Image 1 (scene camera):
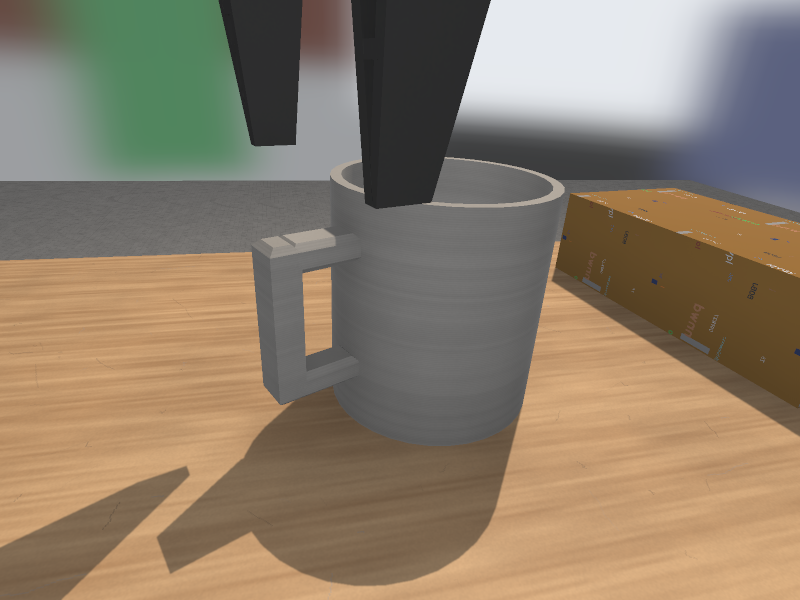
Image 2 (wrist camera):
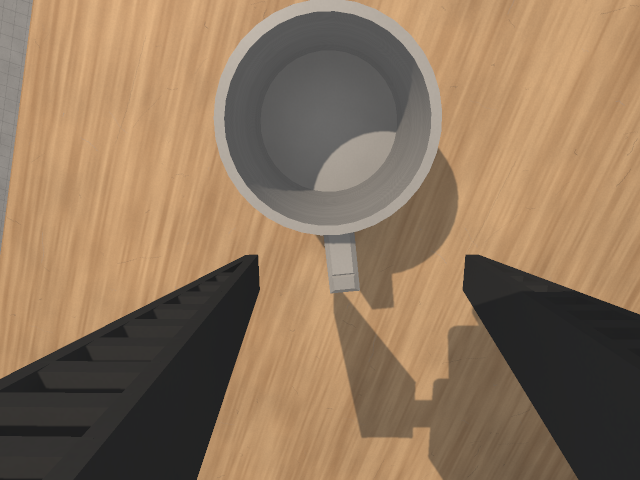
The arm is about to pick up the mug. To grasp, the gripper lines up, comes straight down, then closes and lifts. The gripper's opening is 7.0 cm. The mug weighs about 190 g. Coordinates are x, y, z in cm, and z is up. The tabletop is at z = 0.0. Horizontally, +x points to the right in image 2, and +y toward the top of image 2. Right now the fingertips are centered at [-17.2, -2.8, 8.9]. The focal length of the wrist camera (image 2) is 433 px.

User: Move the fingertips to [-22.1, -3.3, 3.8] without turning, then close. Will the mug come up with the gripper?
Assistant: No.
